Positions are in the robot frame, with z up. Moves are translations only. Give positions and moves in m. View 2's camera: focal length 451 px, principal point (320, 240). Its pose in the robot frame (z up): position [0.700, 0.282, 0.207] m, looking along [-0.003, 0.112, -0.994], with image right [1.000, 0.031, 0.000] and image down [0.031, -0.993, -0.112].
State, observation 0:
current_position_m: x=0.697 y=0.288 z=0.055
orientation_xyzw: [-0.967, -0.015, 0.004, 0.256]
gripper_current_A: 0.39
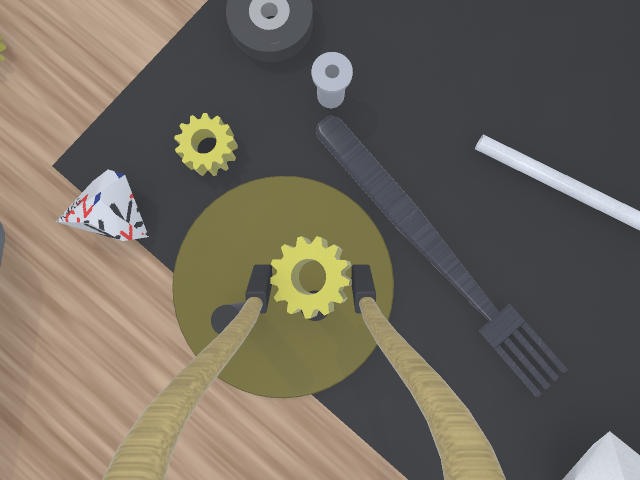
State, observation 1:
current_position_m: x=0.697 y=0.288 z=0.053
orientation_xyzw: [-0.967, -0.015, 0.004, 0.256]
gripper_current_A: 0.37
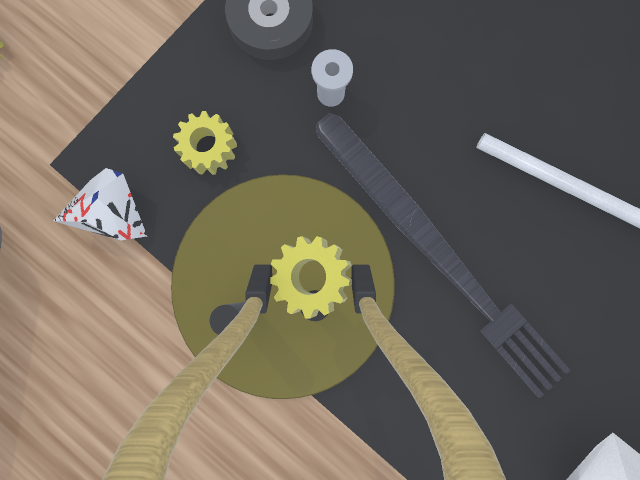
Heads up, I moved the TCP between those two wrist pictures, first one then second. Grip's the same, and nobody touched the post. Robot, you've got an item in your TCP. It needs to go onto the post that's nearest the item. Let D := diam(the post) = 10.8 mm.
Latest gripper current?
0.37 A
